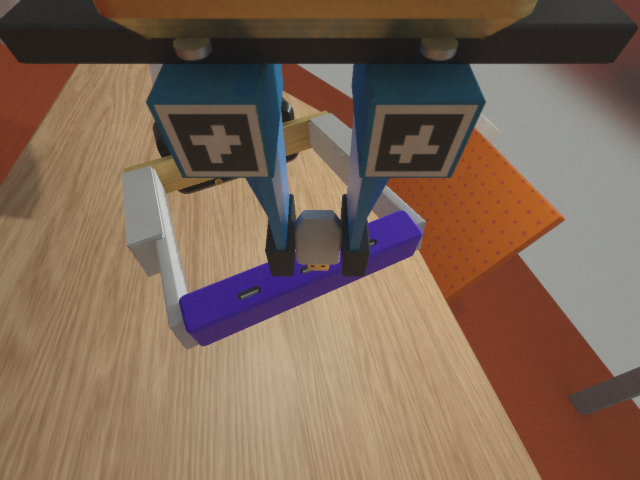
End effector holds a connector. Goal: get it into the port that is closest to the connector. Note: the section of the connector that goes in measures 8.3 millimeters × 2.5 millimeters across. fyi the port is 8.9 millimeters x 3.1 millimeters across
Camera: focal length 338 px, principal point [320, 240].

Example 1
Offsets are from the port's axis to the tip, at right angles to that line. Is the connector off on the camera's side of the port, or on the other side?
the camera's side
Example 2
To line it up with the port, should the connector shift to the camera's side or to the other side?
the other side
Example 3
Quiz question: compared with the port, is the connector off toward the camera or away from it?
Toward it
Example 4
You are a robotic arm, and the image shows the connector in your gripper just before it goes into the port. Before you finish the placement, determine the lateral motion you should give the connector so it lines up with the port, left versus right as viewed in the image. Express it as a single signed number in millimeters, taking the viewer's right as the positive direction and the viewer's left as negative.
-2.6 mm
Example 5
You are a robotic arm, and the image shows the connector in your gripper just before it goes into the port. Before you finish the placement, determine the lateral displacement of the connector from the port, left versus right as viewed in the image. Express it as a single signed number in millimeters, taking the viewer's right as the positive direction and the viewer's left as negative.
+2.6 mm
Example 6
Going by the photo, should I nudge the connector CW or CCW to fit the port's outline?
Nudge it 25° CCW.
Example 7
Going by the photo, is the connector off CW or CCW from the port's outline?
It's off 25° CW.
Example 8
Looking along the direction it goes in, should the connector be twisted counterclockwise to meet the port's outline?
Yes.
